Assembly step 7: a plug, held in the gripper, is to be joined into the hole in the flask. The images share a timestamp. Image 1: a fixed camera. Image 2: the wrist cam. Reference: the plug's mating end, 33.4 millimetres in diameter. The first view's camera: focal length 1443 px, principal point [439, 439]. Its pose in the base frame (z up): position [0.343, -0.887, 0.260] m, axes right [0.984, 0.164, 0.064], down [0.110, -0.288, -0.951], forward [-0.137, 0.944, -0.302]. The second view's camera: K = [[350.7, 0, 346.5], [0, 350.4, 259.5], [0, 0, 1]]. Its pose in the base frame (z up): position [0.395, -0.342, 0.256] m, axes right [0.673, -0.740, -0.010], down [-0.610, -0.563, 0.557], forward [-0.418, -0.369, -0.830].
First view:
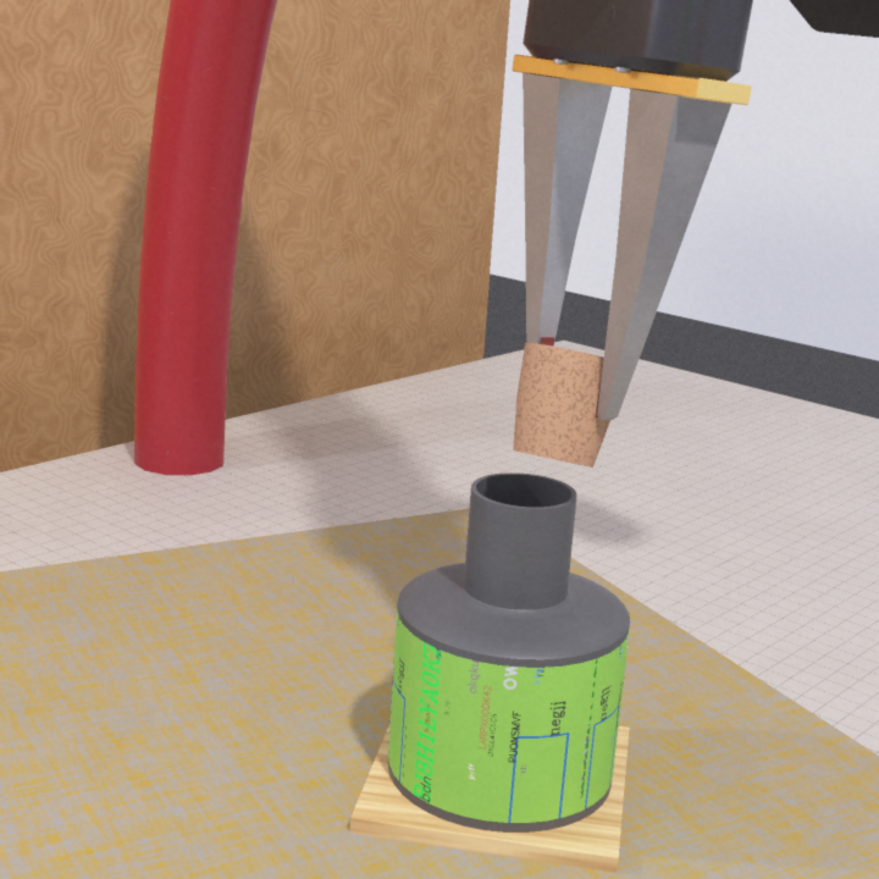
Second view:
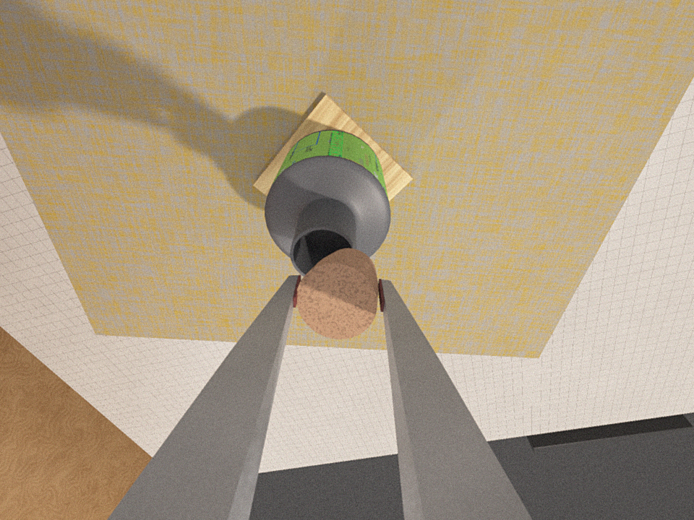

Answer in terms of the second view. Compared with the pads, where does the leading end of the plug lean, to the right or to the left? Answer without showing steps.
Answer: right
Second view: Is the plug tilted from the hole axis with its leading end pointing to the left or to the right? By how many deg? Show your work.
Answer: Leading end at [349, 273]
30 mm back along its center line: [339, 296]
If it were straight, that would be at [349, 312]
The difference has a component of 11.7 px to the left
At about 2.22 px/mm, that's 11.7 / 2.22 = 5.3 mm
Its rear end leans asin(5.3 / 30) = 10° that way, so its leading end points to the right
Answer: right, 10°
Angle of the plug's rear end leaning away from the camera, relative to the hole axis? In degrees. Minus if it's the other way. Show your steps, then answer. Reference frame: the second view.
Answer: Leading end at [349, 273]
30 mm back along its center line: [339, 296]
If it were straight, that would be at [349, 312]
The difference has a component of 13.5 px nearer to the camera
At about 1.69 px/mm, that's 13.5 / 1.69 = 8.0 mm
Its rear end leans asin(8.0 / 30) = 15° that way, so its leading end points further from the camera
Answer: -15
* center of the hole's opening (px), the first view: [524, 490]
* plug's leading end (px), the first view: [553, 458]
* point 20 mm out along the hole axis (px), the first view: [528, 436]
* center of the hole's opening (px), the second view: [323, 256]
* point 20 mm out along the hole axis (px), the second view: [320, 277]
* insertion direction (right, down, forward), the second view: [0.01, -0.56, 0.83]
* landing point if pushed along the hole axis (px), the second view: [349, 256]
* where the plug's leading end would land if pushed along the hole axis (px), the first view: [548, 504]
